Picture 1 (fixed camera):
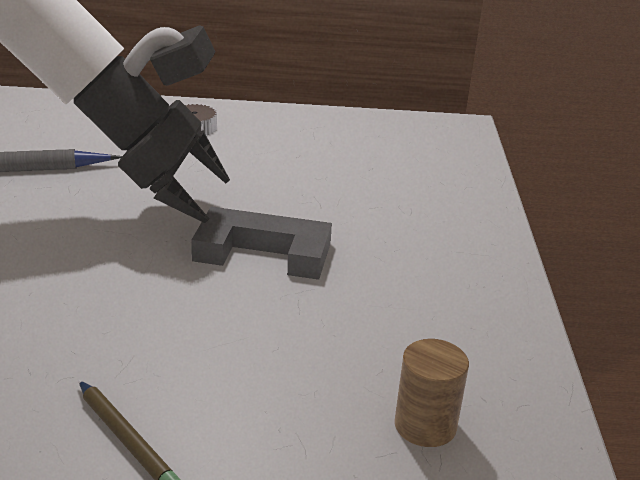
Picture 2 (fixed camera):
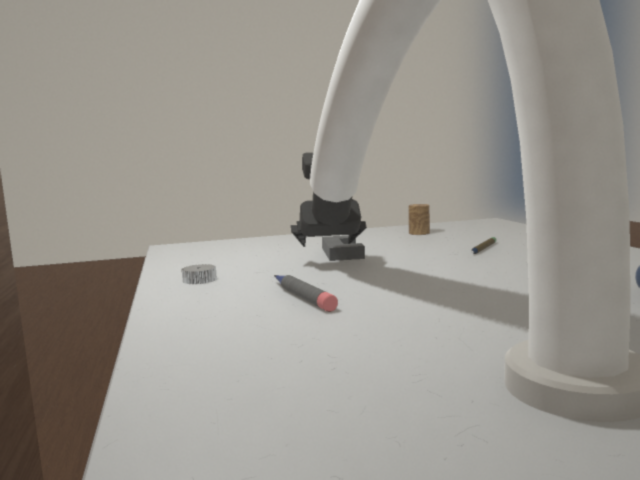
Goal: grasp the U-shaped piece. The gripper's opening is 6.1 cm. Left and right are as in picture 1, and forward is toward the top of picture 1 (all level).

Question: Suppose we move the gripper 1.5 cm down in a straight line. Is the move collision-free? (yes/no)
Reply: no
